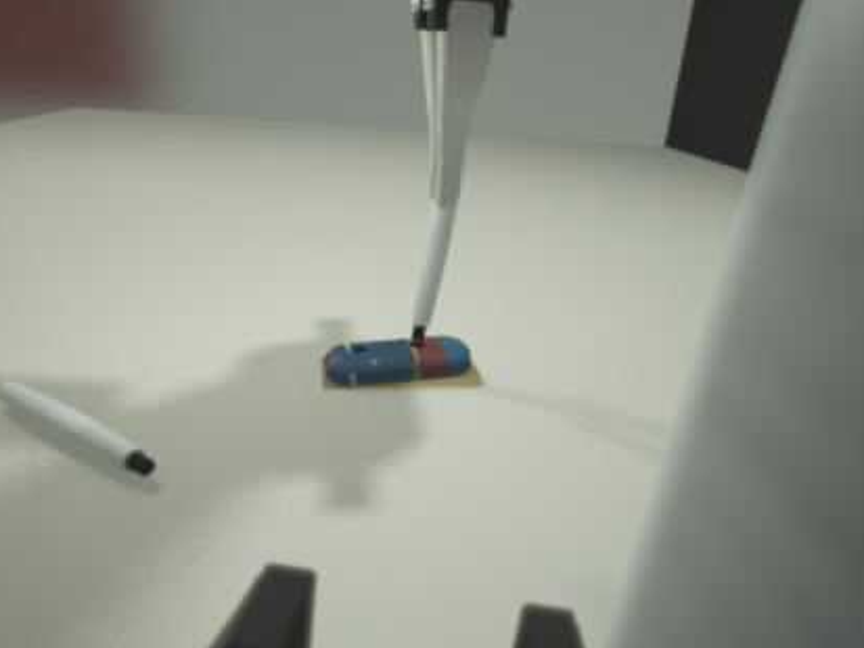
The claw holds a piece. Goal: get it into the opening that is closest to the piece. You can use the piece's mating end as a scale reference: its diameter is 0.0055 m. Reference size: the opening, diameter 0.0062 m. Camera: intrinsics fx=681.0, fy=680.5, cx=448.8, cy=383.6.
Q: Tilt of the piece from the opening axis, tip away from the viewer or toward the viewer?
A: toward
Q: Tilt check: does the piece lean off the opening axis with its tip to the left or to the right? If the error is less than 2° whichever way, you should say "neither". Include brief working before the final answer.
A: Tip at [417, 338]
50 mm back along its center line: [443, 218]
If it were straight, that would be at [414, 218]
The difference has a component of 29.0 px to the right
At about 2.56 px/mm, that's 29.0 / 2.56 = 11.3 mm
Its tail end leans asin(11.3 / 50) = 13° that way, so its tip points to the left
So: left
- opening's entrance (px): [417, 344]
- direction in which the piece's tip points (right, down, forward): [-0.22, 0.95, 0.22]
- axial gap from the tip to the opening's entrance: 2.7 mm
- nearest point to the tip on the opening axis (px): [417, 338]
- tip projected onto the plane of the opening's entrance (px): [417, 344]
